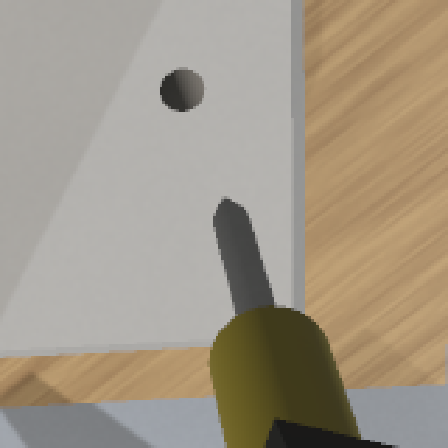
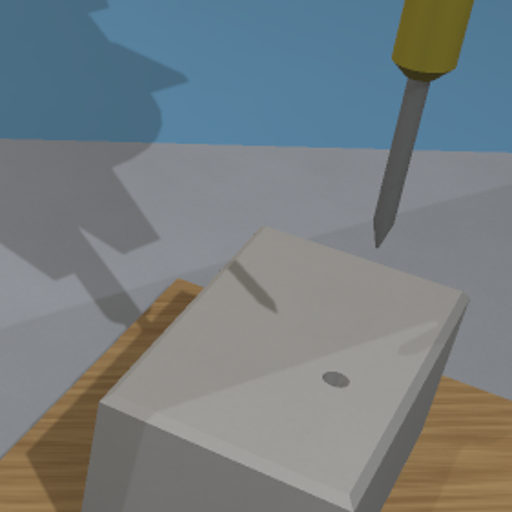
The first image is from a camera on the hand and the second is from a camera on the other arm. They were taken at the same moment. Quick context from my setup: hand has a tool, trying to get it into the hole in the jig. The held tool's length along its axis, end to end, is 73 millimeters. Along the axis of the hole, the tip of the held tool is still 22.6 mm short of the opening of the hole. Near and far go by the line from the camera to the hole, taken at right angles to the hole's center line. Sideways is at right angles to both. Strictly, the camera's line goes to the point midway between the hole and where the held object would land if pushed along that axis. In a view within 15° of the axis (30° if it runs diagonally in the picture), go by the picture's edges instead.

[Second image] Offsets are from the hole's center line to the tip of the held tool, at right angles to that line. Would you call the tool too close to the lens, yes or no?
Yes
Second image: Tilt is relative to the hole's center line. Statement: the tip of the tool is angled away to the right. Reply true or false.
true
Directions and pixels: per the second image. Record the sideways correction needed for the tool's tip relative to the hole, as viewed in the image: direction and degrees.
Left, 2°
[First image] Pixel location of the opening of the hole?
(182, 90)
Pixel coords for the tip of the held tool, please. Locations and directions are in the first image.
(225, 199)
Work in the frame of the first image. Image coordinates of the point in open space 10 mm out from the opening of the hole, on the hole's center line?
(198, 131)
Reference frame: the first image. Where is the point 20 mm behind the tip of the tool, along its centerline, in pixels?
(258, 318)
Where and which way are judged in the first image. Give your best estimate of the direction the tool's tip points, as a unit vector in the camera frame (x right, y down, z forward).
[0.03, -0.29, 0.96]
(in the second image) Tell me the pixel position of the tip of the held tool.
(377, 247)
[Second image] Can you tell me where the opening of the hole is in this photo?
(336, 379)
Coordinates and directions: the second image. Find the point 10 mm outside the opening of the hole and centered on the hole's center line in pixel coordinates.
(353, 322)
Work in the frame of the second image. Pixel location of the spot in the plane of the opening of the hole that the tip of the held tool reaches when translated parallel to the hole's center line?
(336, 382)
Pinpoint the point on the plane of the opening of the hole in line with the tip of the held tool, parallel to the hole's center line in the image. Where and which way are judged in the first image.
(185, 98)
